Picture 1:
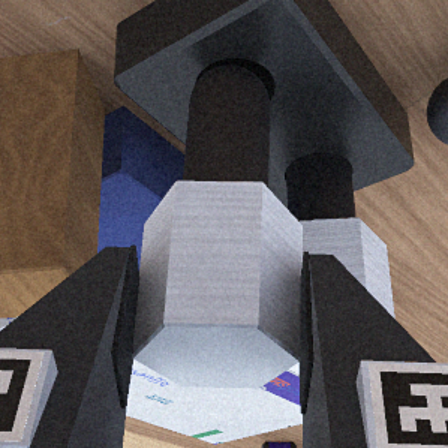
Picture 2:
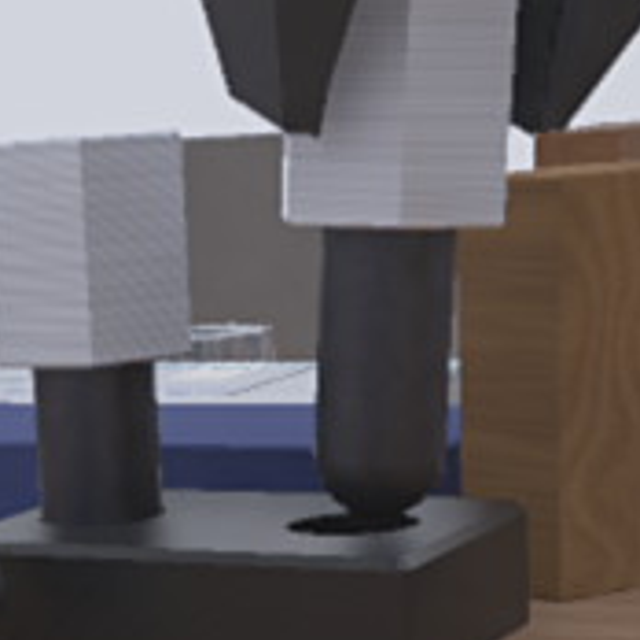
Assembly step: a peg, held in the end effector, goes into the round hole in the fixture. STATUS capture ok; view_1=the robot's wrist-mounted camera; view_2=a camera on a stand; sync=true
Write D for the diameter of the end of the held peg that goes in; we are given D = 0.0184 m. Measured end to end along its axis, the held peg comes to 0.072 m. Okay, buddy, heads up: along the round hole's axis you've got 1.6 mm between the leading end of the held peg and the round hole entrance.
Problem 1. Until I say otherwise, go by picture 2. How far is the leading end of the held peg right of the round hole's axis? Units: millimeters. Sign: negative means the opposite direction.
+3
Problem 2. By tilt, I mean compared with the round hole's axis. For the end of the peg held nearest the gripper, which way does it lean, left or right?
right
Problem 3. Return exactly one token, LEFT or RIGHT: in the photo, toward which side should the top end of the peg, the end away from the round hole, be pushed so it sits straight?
LEFT
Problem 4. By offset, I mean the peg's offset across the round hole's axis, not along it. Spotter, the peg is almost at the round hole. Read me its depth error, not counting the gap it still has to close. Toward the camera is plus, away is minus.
+4 mm
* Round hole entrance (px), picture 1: (235, 88)
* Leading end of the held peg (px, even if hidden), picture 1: (231, 78)
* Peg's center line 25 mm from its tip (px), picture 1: (226, 165)
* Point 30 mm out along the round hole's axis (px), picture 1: (238, 194)
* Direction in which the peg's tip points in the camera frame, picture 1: [0.03, -0.91, 0.41]
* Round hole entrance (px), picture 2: (353, 523)
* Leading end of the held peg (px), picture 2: (376, 516)
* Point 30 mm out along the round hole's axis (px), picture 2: (346, 309)
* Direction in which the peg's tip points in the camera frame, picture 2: [-0.01, 0.96, 0.28]
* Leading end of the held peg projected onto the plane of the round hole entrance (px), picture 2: (376, 527)
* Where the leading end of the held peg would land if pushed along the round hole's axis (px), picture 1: (231, 73)
